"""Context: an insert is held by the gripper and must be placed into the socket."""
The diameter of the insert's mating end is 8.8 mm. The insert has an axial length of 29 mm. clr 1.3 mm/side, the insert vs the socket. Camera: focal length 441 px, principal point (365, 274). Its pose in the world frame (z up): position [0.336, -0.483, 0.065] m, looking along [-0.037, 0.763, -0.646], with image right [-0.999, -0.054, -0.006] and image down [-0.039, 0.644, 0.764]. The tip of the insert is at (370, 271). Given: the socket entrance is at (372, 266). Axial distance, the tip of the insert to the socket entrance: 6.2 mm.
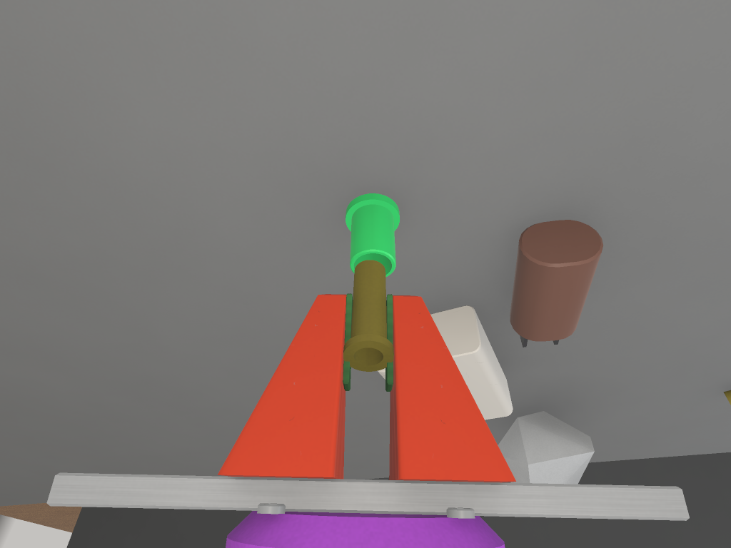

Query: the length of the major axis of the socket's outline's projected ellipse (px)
38 px

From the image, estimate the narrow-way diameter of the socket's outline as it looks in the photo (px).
25 px

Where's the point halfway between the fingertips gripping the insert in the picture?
(369, 300)

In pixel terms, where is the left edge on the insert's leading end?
(354, 271)

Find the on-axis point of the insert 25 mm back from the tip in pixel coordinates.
(368, 341)

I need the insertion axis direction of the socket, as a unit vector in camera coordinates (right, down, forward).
[0.01, -0.76, 0.65]

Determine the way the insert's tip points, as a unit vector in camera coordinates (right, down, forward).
[0.02, -0.68, 0.73]

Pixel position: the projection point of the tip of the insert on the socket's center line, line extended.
(373, 282)

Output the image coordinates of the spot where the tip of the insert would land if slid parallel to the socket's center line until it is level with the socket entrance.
(370, 255)

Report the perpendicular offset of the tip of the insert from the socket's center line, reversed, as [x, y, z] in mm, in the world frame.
[-1.2, 4.7, 0.0]

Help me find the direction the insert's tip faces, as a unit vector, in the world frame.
[-0.02, 0.12, -0.99]

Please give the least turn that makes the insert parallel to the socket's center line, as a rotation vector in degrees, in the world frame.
[-7, -1, 0]

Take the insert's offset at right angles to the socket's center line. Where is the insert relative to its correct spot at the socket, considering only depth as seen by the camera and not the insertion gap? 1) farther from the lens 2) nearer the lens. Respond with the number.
2

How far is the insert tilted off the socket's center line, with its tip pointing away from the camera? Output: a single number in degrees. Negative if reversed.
7

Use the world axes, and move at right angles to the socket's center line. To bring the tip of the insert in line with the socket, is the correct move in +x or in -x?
-x
